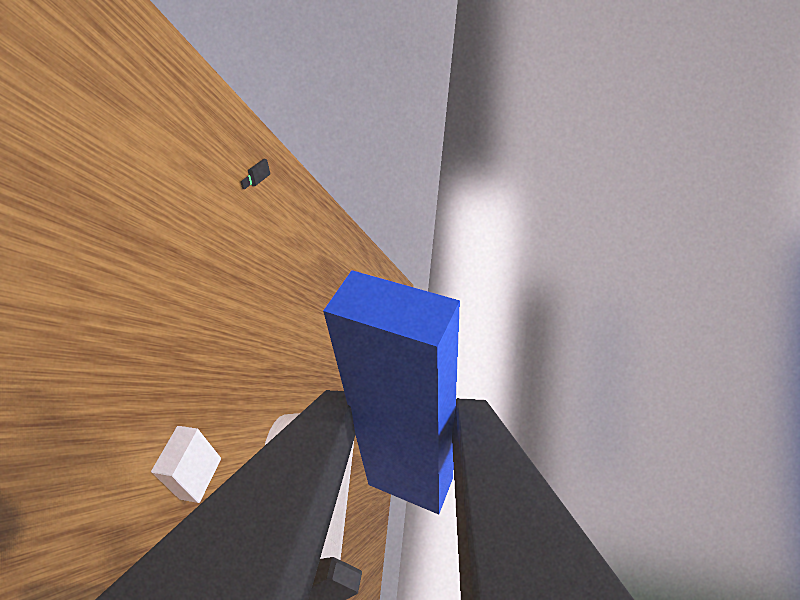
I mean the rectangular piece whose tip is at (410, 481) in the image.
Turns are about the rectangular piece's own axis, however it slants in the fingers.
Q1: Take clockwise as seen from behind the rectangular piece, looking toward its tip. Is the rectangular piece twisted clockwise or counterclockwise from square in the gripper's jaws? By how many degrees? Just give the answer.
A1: 19.7 degrees clockwise
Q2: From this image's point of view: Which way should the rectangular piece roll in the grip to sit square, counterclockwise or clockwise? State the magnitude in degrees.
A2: 19.7 degrees counterclockwise
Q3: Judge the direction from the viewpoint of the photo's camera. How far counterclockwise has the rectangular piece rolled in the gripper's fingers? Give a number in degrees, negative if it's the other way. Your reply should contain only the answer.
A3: -19.7
